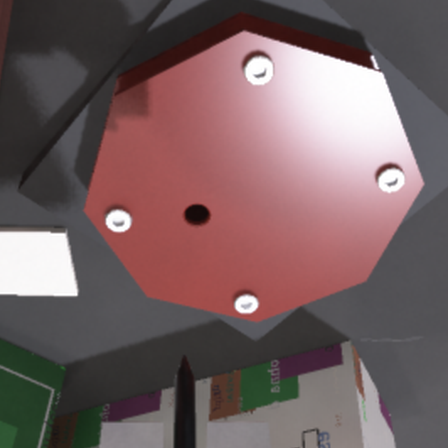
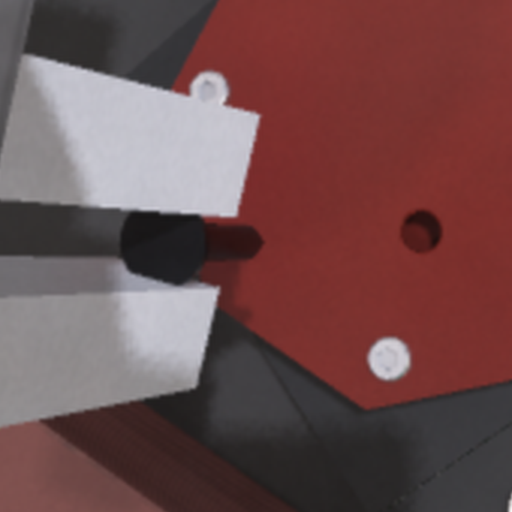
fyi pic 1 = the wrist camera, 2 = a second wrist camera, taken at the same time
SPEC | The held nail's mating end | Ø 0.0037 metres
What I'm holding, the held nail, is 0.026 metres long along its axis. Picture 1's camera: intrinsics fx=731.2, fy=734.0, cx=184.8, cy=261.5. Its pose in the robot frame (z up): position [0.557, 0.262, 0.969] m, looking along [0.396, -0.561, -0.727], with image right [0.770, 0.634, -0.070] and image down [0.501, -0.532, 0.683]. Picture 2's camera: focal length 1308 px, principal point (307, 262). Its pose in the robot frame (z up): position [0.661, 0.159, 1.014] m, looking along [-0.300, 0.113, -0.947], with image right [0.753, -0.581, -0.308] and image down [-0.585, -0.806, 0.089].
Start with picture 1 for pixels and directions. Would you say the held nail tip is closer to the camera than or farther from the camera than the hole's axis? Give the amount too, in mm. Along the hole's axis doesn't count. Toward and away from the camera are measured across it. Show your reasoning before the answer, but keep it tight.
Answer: Picture 1: leading end at (184, 356), hole at (196, 215)
Picture 2: leading end at (262, 242), hole at (419, 231)
Let g be the gap along the axis, d the offset away from picture 1's camera, and s the offset to the right in picture 1
s ≈ -2.8 mm
In picture 1 it looks 25.1 mm out along the axis: 0.57 g + 0.82 d + 0.01 s = 25.1
In picture 2 it looks 16.5 mm out along the axis: 0.29 g - 0.94 d - 0.15 s = 16.5
Solving: g = 47.6 mm, d = -2.4 mm
So: 2.4 mm closer
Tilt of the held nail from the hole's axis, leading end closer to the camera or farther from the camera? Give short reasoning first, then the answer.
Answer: Leading end at (184, 356)
10 mm back along its center line: (184, 402)
If it were straight, that would be at (184, 399)
The difference has a component of 3.2 px farther from the camera
At about 3.96 px/mm, that's 3.2 / 3.96 = 0.8 mm
Its back end leans asin(0.8 / 10) = 5° that way, so its leading end points closer to the camera
So: Closer
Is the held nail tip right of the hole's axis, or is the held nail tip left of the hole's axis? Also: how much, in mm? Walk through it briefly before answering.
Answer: Leading end at (184, 356), hole at (196, 215)
Gap along the axis ≈ 47.6 mm
Pushed straight in, it lands at (184, 206)
Its miss has a component of 12.0 px left
Scale that way ≈ 4.32 px/mm
Offset = 12.0 / 4.32 = 2.8 mm
So: 2.8 mm left
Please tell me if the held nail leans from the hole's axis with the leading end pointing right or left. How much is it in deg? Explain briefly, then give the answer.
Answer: Leading end at (184, 356)
10 mm back along its center line: (184, 402)
If it were straight, that would be at (184, 399)
The difference has a component of 0.2 px right
At about 5.91 px/mm, that's 0.2 / 5.91 = 0.0 mm
Its back end leans asin(0.0 / 10) = 0° that way
So: 0°
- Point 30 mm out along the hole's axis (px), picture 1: (198, 301)
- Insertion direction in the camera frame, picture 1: [0.00, -0.62, 0.78]
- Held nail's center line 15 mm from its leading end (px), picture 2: (210, 242)
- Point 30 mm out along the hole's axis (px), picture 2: (345, 226)
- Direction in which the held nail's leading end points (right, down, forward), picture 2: [0.30, -0.02, 0.96]
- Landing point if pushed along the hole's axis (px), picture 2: (399, 247)
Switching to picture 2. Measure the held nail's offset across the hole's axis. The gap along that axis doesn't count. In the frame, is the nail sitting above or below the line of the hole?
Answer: Below
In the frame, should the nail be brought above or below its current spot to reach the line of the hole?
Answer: Above
